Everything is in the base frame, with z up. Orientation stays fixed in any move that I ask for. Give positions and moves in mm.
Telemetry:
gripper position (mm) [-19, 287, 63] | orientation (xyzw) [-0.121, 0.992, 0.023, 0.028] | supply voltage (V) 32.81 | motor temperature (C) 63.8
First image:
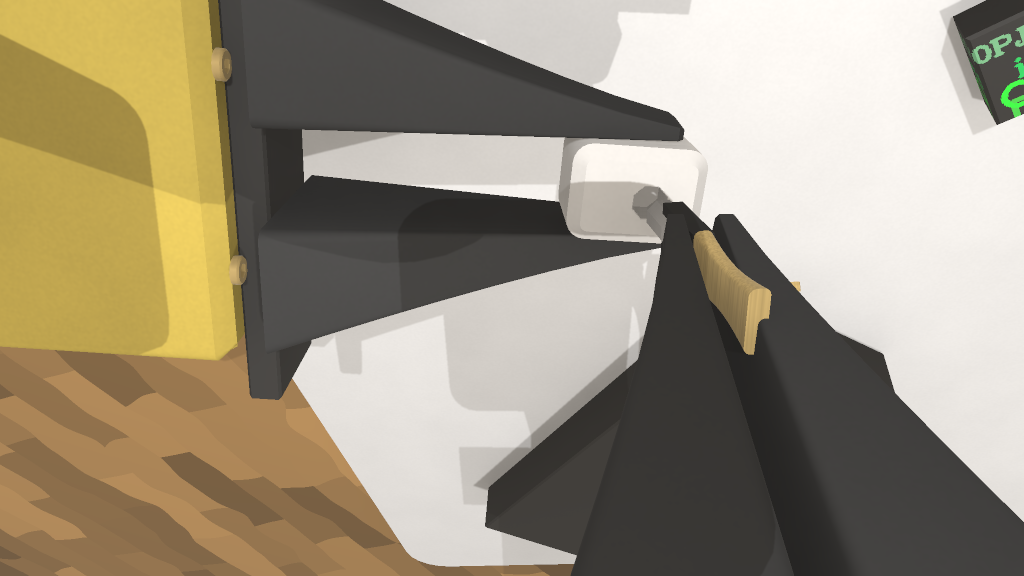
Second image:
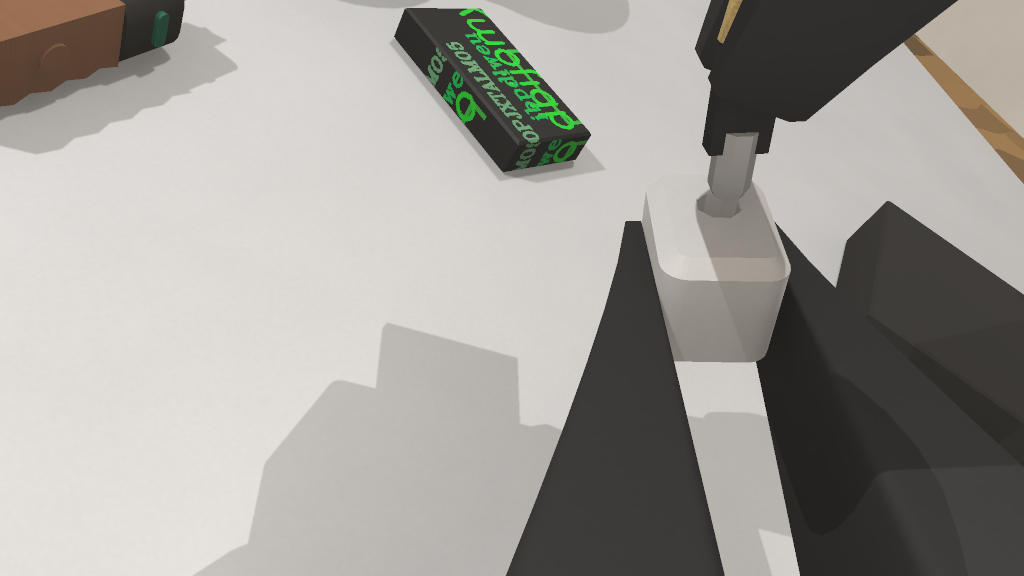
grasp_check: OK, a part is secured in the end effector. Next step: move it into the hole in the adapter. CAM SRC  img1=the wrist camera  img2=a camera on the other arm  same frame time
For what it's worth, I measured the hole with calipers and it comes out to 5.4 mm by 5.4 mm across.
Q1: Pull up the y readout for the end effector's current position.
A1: 287
